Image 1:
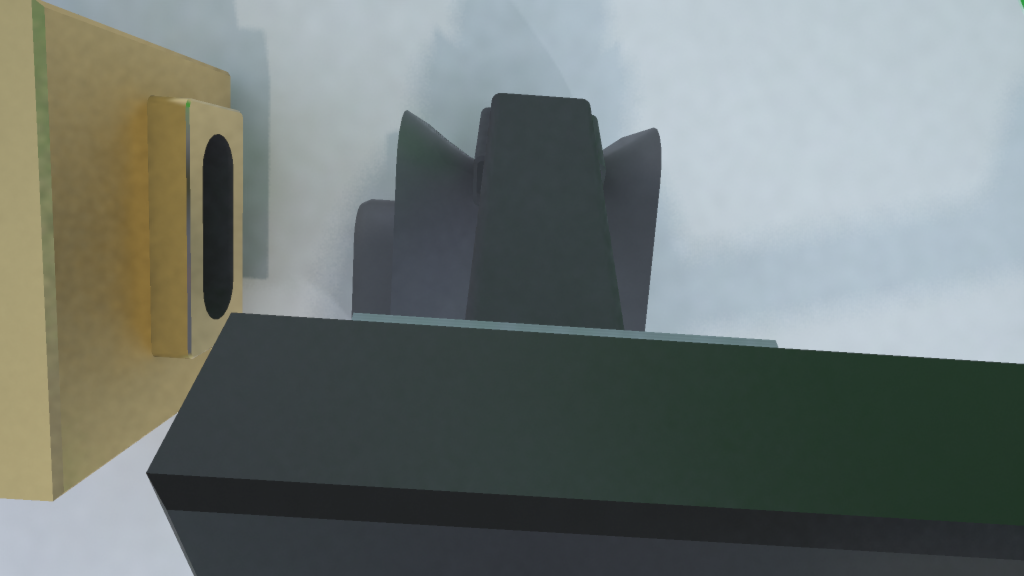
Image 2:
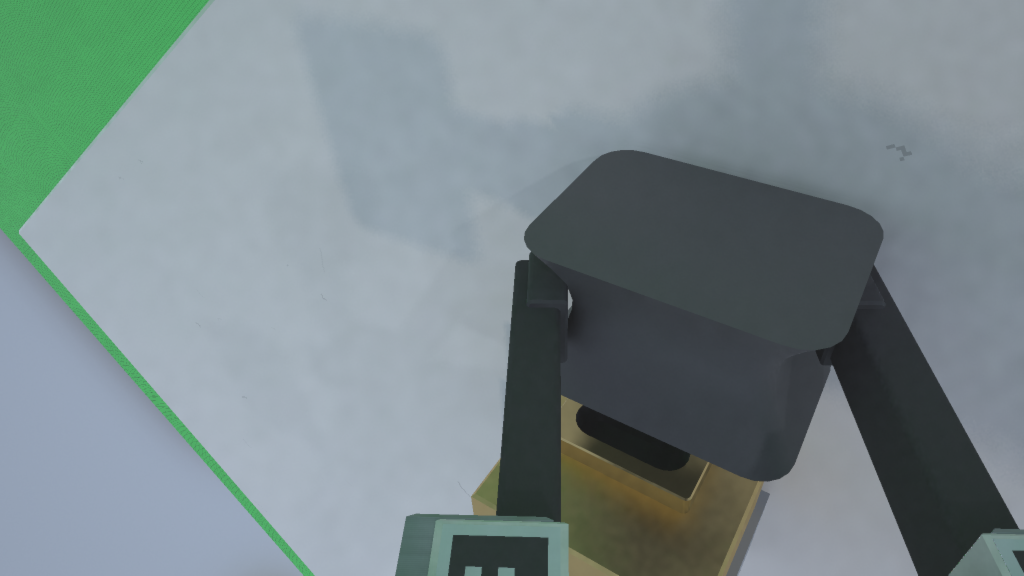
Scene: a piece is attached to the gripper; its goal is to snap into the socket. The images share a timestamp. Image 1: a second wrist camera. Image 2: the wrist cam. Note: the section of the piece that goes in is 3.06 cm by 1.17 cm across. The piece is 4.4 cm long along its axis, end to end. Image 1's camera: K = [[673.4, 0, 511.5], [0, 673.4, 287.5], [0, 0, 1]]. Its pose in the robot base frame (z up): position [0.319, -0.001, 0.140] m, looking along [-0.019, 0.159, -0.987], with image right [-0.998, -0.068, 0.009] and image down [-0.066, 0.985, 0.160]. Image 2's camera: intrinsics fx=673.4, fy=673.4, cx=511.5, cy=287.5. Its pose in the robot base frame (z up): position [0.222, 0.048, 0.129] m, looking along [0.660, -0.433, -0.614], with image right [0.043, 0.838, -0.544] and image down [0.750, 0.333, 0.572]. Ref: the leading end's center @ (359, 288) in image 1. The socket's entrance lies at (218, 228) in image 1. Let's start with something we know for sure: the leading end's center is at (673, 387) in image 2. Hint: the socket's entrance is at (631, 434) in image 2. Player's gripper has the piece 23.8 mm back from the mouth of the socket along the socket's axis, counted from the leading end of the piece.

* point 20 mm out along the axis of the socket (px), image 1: (338, 236)
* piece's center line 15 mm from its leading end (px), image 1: (447, 294)
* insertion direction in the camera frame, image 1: [-1.00, -0.07, -0.02]
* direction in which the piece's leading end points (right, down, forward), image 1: [-1.00, -0.07, -0.02]
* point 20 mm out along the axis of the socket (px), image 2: (637, 383)
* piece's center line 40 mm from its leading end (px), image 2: (697, 250)
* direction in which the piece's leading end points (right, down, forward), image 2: [0.04, 0.75, 0.66]
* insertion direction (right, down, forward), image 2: [0.04, 0.75, 0.66]
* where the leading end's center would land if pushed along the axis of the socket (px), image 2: (662, 448)
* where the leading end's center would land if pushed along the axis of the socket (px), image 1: (219, 279)
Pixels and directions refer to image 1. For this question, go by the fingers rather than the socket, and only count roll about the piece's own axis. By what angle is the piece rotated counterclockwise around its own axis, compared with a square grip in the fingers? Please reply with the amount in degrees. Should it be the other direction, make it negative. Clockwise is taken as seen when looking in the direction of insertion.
-30
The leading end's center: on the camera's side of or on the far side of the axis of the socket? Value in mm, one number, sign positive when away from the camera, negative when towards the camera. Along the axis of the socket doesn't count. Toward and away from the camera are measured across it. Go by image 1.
1.2
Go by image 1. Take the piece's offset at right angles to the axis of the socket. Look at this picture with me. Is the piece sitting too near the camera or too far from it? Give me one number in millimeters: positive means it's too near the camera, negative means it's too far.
-1.2 mm
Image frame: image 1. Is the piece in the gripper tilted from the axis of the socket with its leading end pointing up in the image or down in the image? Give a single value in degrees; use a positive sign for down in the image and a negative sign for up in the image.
0
